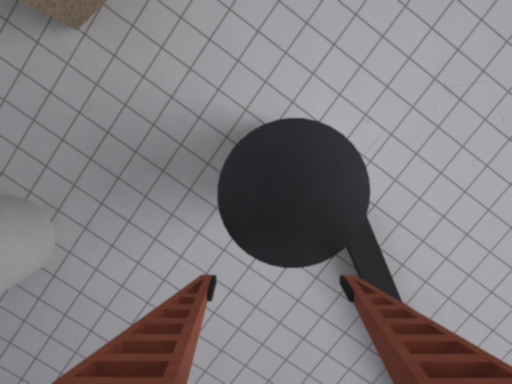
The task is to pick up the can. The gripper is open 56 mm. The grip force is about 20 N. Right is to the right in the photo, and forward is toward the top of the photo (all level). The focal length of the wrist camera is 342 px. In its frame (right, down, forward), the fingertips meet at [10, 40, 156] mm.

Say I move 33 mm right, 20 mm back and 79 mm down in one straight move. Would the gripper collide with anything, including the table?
No
